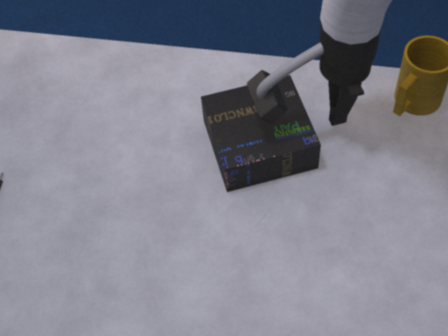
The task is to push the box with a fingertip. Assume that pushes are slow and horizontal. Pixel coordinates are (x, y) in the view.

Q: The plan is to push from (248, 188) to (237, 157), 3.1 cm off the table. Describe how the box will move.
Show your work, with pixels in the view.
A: In the view, it goes mostly up.
The center of mass is at (259, 132).
The push's line passes left of the center of mass.
Pushing up, left of the center of mass, turns it clockwise.
Answer: It slides, and turns clockwise by about 15° (seen from above).
